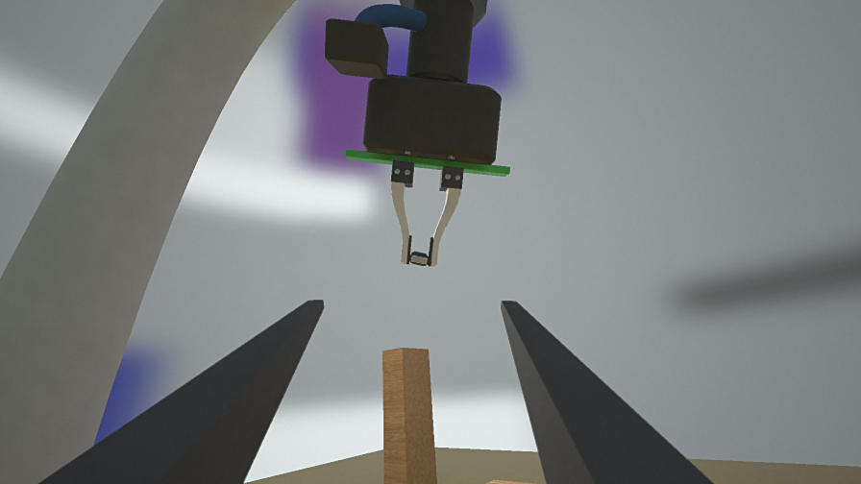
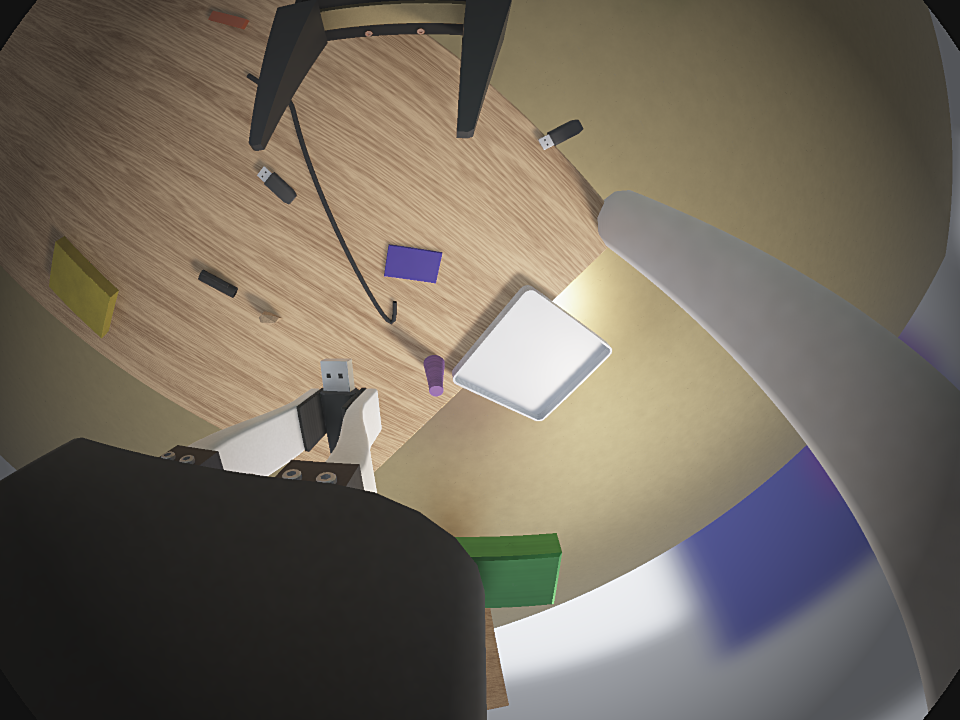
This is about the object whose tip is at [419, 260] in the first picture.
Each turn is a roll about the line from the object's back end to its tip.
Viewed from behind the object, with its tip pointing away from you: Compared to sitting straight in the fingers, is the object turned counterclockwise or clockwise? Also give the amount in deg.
7° counterclockwise
